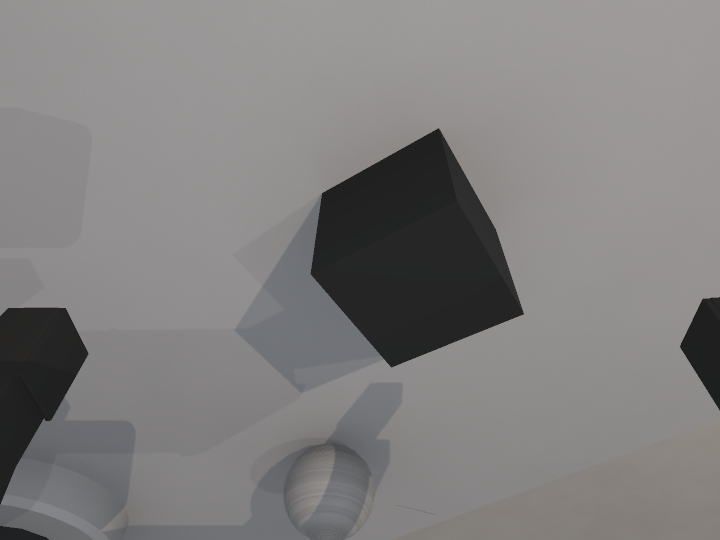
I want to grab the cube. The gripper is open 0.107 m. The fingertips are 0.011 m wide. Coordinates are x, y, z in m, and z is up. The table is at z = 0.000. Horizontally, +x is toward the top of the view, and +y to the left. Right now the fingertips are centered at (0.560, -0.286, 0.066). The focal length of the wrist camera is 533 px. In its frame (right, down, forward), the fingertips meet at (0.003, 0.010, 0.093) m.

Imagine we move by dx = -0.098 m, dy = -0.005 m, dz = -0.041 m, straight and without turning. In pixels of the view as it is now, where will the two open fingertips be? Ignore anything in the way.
(234, 449) and (541, 447)

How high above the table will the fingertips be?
0.026 m

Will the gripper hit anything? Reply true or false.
false

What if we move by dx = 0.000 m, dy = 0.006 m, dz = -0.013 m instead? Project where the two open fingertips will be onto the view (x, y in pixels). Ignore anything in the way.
(75, 284) and (625, 275)
